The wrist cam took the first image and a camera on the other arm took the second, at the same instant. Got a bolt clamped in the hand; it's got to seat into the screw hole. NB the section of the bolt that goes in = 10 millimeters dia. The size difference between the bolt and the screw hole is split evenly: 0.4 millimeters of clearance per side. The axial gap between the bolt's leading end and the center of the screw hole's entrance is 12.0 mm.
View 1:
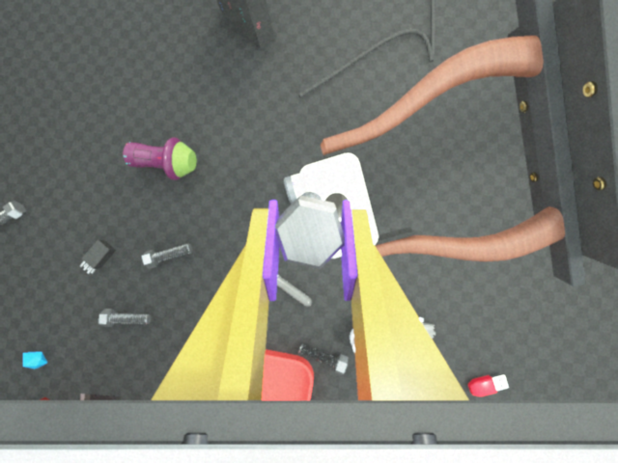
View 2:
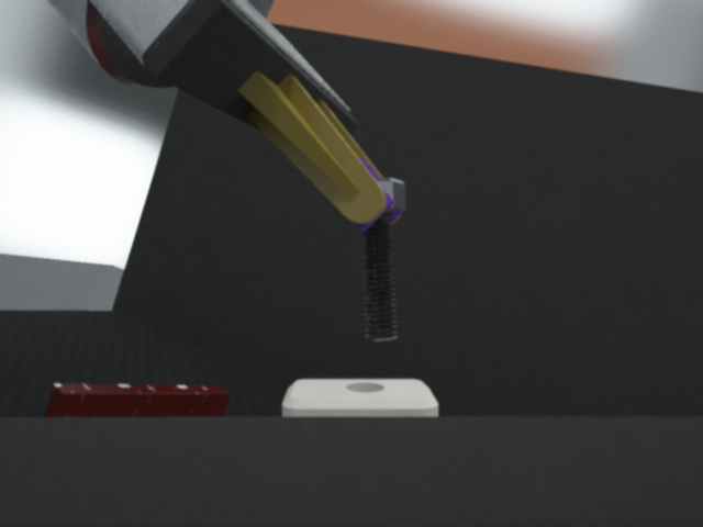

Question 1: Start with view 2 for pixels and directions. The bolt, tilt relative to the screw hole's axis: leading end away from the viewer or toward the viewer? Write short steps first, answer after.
If it were straight, the bolt would be seen about 81° from end-on
It's seen about 82° from end-on
Its back end leans 82 - 81 = 1° away from the viewer, so its leading end points toward the viewer
=> toward
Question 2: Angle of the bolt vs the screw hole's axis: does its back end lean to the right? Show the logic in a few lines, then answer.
Leading end at (381, 338)
30 mm back along its center line: (377, 238)
If it were straight, that would be at (382, 237)
The difference has a component of 4.8 px to the left
At about 3.37 px/mm, that's 4.8 / 3.37 = 1.4 mm
Its back end leans asin(1.4 / 30) = 3° that way, so its leading end points to the right
=> no
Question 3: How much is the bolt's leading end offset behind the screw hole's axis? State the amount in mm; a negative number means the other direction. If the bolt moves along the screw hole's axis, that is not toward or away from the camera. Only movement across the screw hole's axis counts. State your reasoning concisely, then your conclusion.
Leading end at (381, 338), screw hole at (365, 387)
Gap along the axis ≈ 12.0 mm
Pushed straight in, it lands at (381, 378)
Its miss has a component of 8.8 px away from the viewer
Scale that way ≈ 0.84 px/mm
Offset = 8.8 / 0.84 = 10.5 mm
=> 10.5
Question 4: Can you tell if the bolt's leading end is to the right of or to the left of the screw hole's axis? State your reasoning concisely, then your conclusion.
Leading end at (381, 338), screw hole at (365, 387)
Gap along the axis ≈ 12.0 mm
Pushed straight in, it lands at (381, 378)
Its miss has a component of 16.1 px to the right
Scale that way ≈ 3.46 px/mm
Offset = 16.1 / 3.46 = 4.7 mm
=> right
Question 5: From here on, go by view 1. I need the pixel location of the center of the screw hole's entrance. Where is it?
(336, 205)
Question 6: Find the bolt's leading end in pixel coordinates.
(310, 203)
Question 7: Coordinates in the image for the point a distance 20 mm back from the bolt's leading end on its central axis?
(310, 214)
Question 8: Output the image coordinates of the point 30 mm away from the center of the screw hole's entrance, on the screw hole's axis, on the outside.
(345, 216)
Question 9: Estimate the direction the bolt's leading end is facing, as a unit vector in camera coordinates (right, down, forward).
[0.00, -0.27, 0.96]
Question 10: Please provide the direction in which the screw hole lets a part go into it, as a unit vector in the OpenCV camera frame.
[-0.02, -0.22, 0.98]
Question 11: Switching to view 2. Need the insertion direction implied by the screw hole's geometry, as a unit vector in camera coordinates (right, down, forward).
[0.00, 1.00, 0.03]
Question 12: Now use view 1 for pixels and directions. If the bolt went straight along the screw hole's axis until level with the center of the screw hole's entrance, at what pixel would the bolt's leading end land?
(309, 200)
